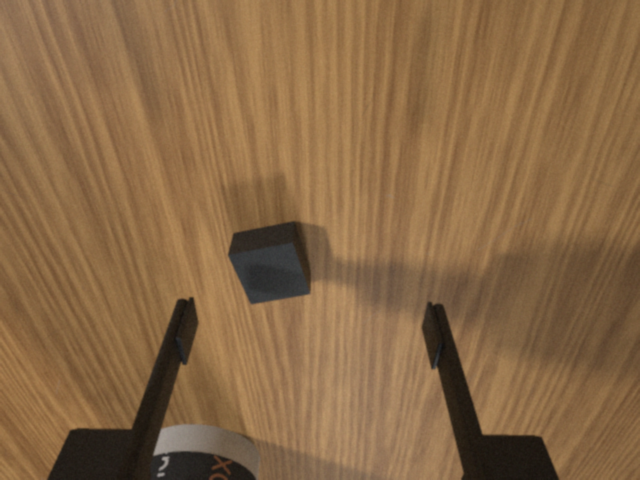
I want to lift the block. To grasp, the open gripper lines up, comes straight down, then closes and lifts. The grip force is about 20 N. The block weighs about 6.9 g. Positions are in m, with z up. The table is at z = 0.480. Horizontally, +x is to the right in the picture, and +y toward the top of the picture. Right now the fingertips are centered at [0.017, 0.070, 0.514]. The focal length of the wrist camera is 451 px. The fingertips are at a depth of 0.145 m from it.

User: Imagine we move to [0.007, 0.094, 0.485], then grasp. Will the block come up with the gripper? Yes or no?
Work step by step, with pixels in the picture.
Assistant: Open fingertips: [175, 196] and [391, 202]
Their height above the table: 0.005 m
Way in: clear.
Between the pads: nothing. They close 0.006 m to the side of it.
Answer: No
